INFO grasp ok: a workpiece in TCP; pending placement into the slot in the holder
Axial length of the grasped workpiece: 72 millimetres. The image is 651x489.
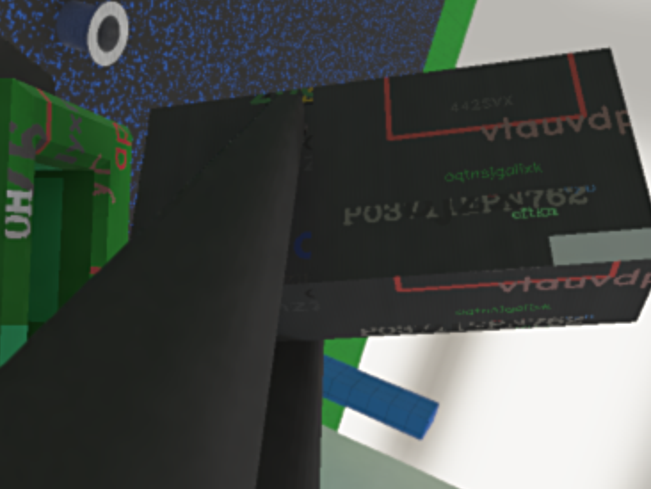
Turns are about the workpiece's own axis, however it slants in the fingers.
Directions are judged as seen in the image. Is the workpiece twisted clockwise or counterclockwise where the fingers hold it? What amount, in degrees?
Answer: counterclockwise, 17°

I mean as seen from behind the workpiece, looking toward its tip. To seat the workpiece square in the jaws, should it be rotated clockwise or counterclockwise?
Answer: clockwise
